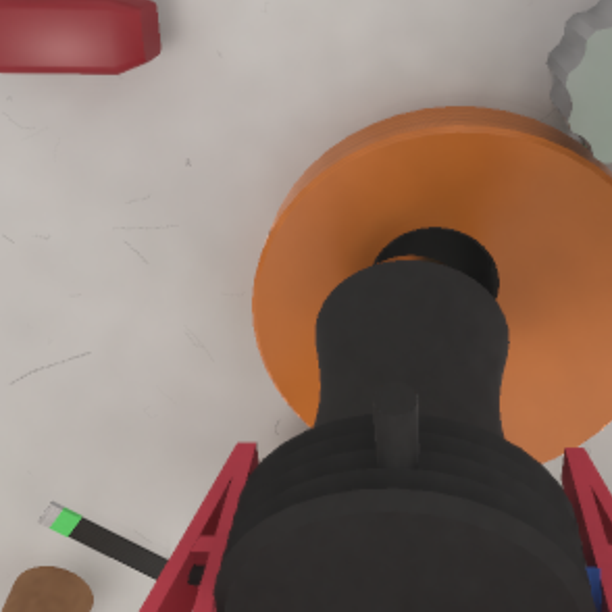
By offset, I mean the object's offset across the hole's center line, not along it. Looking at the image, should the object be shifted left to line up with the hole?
No
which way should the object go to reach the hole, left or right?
right
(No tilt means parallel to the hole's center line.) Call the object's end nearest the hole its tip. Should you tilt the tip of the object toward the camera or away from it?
away
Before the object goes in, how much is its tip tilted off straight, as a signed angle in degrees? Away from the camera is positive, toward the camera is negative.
-4°
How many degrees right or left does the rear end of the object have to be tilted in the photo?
2° right.
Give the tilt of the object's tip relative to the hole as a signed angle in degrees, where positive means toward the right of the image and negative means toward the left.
+2°
